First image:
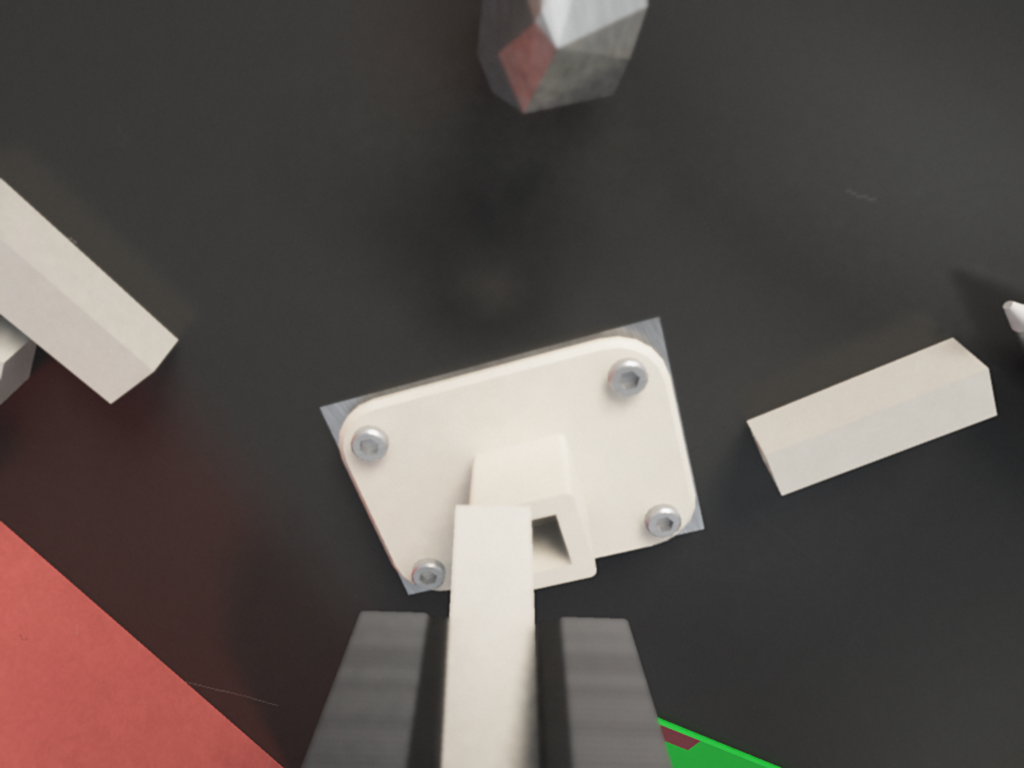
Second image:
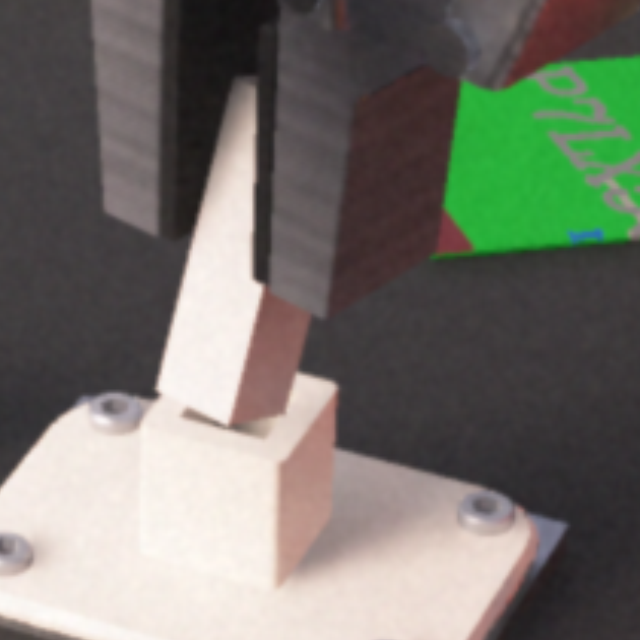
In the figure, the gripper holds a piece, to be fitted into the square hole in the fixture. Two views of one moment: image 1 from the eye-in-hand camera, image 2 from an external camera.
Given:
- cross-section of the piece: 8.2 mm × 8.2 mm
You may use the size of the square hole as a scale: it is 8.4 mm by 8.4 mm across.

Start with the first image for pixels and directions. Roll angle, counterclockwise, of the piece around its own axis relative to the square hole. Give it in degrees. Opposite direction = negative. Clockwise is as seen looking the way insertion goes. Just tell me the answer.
-18

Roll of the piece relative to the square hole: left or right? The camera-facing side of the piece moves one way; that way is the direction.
Right

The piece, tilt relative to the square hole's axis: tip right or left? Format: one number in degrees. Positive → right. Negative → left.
0

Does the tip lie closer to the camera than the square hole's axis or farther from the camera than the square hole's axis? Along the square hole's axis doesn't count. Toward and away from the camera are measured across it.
Closer

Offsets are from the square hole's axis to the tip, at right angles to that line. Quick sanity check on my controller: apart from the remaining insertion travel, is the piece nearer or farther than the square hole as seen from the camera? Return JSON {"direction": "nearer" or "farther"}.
{"direction": "nearer"}

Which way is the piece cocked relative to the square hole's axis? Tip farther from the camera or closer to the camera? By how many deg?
20° closer

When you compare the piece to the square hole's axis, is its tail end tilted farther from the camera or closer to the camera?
Farther
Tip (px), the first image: (492, 525)
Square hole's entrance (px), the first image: (532, 546)
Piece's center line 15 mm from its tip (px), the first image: (491, 656)
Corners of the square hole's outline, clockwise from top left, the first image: (491, 529), (556, 514), (572, 564), (510, 577)
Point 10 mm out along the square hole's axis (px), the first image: (534, 603)
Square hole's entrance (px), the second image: (239, 404)
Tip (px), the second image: (221, 402)
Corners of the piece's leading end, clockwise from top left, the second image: (156, 390), (214, 380), (285, 415), (227, 425)
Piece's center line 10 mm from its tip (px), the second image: (247, 296)
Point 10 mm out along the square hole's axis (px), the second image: (242, 312)
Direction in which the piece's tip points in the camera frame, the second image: [-0.19, 0.94, 0.29]
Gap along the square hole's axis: 7 mm
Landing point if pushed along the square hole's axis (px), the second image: (219, 467)
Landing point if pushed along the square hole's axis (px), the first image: (494, 489)

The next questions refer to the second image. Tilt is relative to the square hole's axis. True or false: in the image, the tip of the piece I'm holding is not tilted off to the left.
False

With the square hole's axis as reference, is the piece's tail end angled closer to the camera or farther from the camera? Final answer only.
Farther

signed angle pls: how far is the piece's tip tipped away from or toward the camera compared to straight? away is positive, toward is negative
-16°
